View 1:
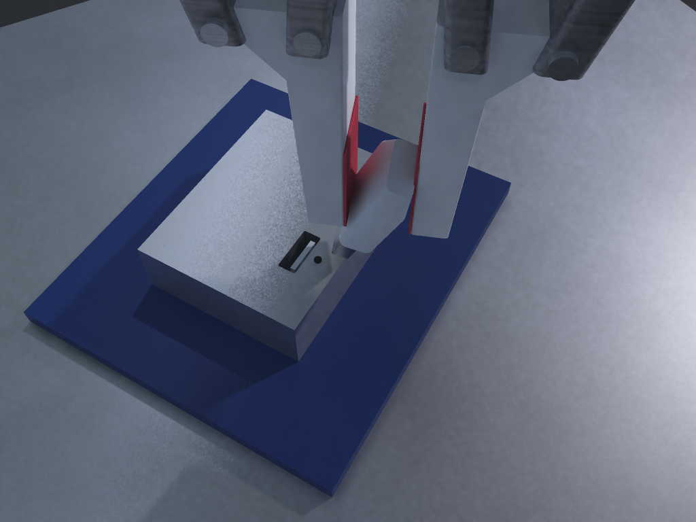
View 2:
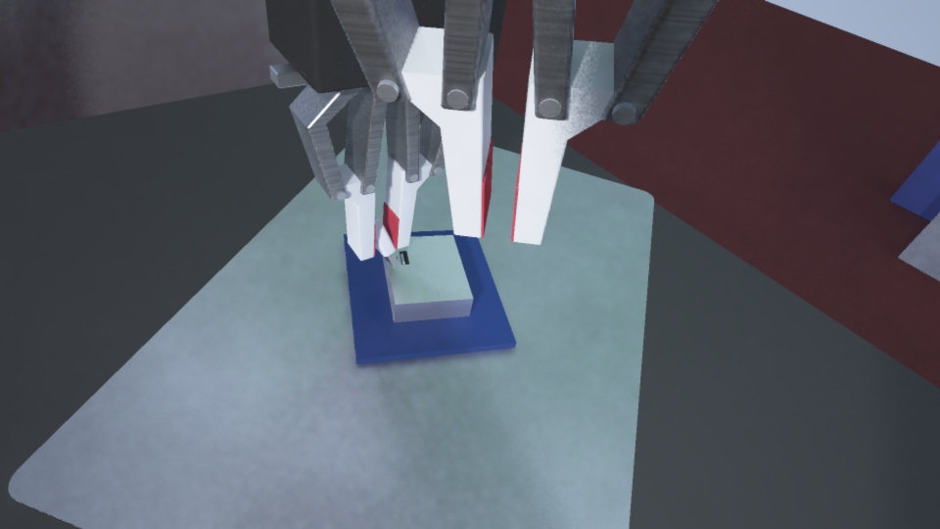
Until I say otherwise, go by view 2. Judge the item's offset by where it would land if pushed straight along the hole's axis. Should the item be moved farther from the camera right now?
Yes

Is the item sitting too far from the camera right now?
No

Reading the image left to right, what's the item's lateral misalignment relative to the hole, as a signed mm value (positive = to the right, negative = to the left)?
-7.1 mm

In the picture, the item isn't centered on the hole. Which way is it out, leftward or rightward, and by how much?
Leftward, 7.1 mm

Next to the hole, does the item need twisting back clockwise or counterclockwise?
clockwise

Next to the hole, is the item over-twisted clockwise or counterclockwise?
counterclockwise

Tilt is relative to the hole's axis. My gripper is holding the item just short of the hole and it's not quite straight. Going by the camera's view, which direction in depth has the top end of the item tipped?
Toward the camera

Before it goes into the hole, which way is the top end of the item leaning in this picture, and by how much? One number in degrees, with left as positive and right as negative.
23.9°

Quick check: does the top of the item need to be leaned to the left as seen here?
No.
